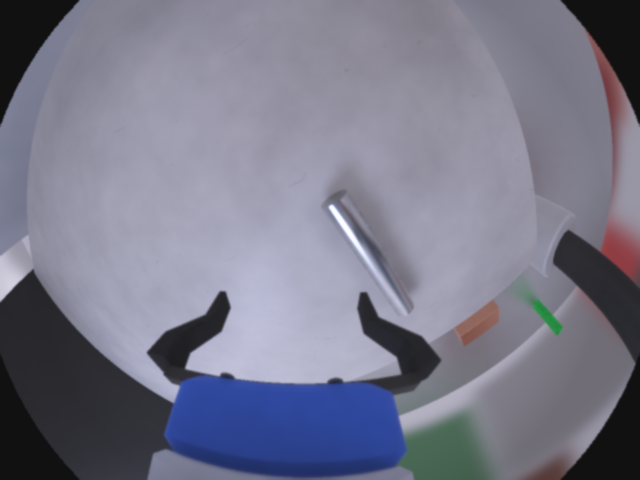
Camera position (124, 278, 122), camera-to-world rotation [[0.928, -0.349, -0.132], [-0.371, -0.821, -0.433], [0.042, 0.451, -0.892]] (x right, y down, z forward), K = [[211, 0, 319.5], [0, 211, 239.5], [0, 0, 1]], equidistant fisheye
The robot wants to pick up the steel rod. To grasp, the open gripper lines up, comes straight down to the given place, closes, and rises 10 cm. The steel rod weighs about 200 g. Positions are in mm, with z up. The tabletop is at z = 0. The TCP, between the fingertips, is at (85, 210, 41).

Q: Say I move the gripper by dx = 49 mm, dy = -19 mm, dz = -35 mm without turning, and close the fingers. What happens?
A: It's held firmly, and lifts cleanly.

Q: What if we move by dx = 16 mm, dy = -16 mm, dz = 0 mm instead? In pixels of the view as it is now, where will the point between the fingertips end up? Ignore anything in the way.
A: (330, 312)

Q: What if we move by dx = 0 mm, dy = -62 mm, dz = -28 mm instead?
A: (328, 329)
